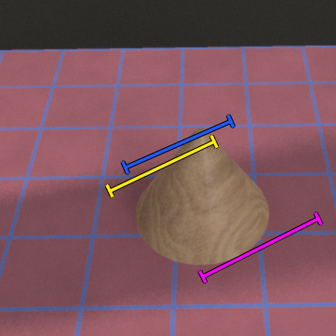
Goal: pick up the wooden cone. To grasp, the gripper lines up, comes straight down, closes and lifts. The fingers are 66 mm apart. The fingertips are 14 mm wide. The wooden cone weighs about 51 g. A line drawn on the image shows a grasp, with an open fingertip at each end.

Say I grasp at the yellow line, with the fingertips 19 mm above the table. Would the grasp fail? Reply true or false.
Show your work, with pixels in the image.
Open fingertips: (109, 191) and (214, 141)
Way in: clear.
The fingers overlap it by 12 mm from their tips.
They meet a corner or a slope.
That's too steep for friction to hold.
Answer: true
